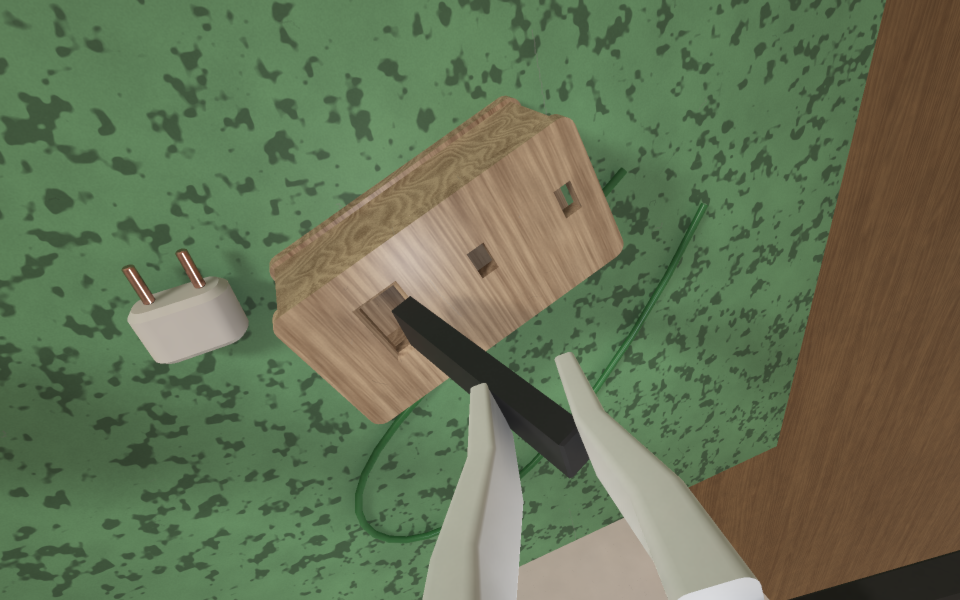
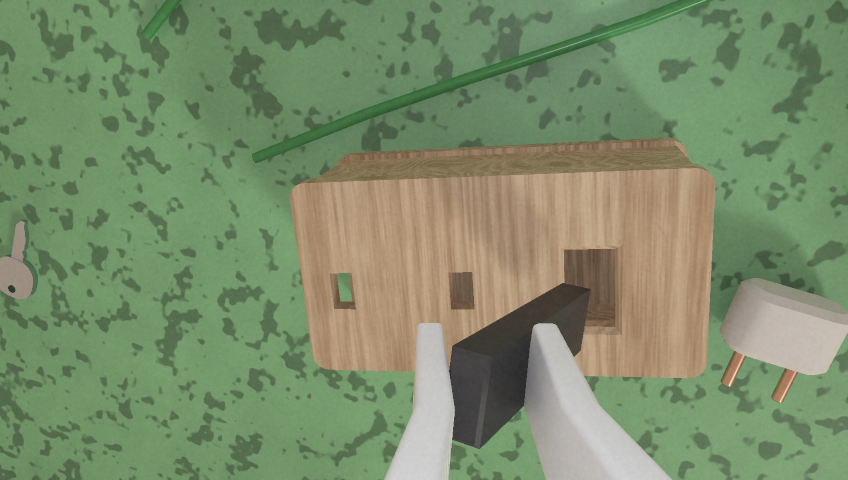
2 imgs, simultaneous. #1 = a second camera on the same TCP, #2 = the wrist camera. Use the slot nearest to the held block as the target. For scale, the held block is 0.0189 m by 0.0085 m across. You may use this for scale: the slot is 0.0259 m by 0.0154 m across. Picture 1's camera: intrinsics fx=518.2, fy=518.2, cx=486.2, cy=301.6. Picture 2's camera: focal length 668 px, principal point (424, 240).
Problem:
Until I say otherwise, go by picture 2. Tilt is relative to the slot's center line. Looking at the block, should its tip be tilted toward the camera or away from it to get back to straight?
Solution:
toward
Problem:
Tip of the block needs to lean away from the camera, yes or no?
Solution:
No
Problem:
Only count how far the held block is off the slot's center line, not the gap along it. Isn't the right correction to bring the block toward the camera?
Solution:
Yes
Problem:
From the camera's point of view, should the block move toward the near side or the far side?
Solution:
Toward the near side.
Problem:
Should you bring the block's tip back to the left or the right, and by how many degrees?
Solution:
The left, 15°
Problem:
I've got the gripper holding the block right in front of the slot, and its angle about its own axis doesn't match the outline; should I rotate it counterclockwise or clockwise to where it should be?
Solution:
Rotate it 8° counterclockwise.
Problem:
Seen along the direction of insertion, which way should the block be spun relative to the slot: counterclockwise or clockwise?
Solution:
It should be spun counterclockwise.
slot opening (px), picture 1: (396, 322)
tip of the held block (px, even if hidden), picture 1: (409, 320)
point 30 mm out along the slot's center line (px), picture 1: (417, 367)
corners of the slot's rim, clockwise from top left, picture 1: (359, 312), (394, 287), (431, 332), (399, 355)
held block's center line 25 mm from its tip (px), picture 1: (451, 353)
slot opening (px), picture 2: (590, 290)
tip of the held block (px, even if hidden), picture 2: (572, 316)
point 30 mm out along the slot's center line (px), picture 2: (593, 333)
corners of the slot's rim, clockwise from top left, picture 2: (563, 251), (616, 250), (615, 329), (565, 328)
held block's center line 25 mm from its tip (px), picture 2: (547, 335)
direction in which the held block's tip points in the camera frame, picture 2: [0.46, -0.10, 0.88]
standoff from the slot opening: 9.9 mm
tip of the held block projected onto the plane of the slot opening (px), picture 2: (572, 303)
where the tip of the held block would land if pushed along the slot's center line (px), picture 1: (402, 307)
